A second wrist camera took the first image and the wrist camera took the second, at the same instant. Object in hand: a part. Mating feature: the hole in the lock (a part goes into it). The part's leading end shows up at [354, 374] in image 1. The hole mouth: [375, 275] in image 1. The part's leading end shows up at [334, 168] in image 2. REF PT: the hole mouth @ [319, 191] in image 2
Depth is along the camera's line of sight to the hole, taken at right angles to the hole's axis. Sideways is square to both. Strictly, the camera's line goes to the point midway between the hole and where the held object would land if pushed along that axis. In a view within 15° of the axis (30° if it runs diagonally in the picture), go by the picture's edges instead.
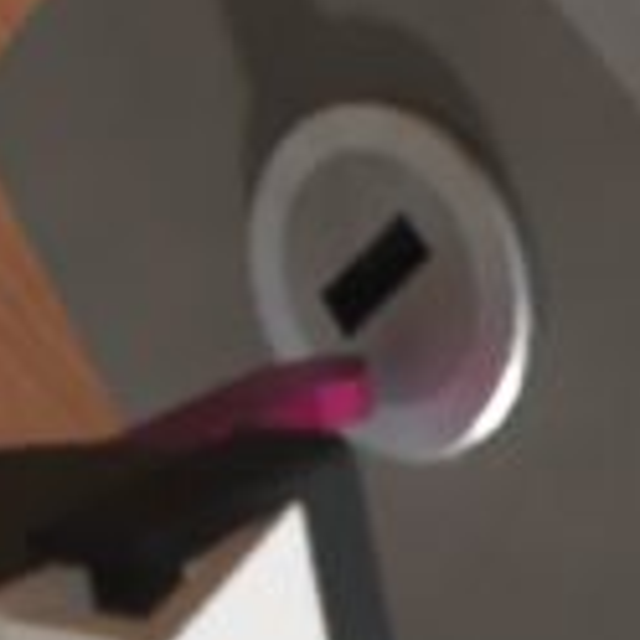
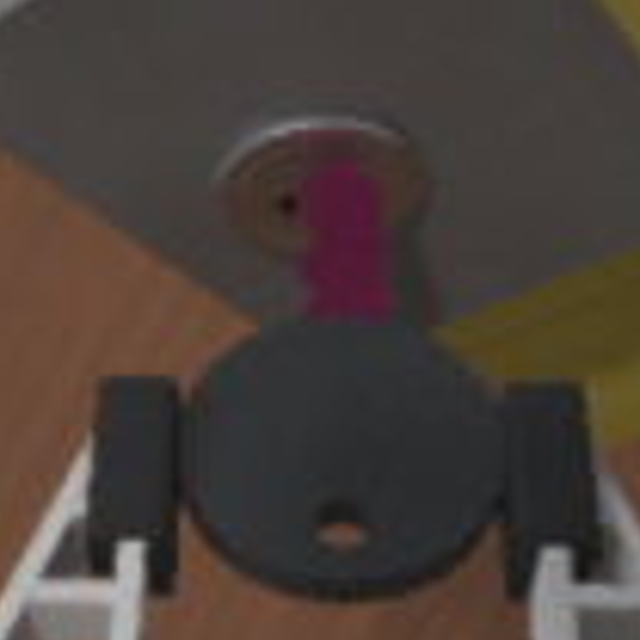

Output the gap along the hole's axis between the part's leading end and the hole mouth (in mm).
1.5

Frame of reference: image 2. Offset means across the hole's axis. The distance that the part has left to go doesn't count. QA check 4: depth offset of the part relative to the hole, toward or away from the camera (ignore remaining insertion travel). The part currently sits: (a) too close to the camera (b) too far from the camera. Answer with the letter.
a

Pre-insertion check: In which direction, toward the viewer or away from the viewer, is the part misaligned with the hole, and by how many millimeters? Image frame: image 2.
Toward the viewer, 4.9 mm

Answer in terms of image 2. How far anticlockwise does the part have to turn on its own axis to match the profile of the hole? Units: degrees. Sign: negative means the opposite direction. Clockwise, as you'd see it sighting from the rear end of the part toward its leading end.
35

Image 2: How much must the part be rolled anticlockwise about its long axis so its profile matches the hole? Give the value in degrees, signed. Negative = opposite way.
35

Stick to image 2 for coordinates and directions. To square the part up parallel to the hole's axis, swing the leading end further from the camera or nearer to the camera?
Nearer

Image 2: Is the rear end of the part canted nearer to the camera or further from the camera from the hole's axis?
Nearer

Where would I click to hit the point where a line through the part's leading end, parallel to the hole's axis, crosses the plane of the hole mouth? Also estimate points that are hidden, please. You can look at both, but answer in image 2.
[332, 155]

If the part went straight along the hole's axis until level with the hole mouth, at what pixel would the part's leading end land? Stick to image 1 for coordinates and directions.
[371, 371]

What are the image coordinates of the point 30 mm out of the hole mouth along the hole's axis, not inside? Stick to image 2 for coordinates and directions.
[355, 489]

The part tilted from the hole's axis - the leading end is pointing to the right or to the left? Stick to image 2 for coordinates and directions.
Right

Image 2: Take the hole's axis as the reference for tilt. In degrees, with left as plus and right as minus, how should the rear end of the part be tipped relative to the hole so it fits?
-4°

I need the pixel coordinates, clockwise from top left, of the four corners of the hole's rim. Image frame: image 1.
[403, 208], [434, 254], [347, 341], [319, 295]

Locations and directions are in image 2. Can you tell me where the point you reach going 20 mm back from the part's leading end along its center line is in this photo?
[339, 345]

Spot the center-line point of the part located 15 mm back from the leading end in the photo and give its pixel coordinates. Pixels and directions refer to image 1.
[189, 457]

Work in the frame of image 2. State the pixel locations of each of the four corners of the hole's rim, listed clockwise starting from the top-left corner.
[272, 202], [348, 165], [366, 181], [290, 217]
